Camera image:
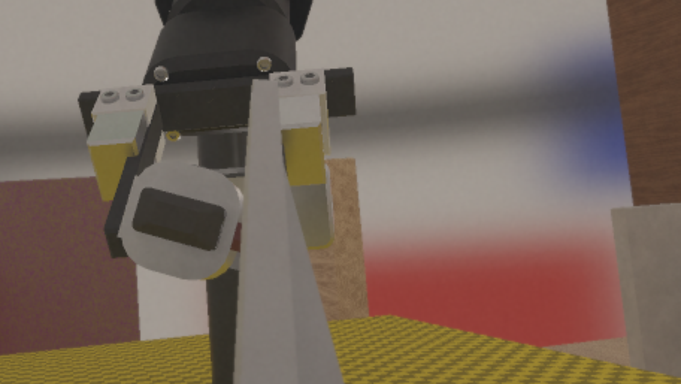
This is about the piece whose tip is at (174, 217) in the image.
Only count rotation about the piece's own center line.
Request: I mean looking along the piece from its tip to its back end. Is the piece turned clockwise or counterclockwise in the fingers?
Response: Clockwise
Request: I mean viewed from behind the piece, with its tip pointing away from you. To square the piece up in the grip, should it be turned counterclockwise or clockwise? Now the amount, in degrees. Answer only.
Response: Clockwise, 19°
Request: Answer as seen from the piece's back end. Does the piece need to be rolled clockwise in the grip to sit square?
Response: Yes
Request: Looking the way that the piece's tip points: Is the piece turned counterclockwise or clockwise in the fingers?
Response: Counterclockwise
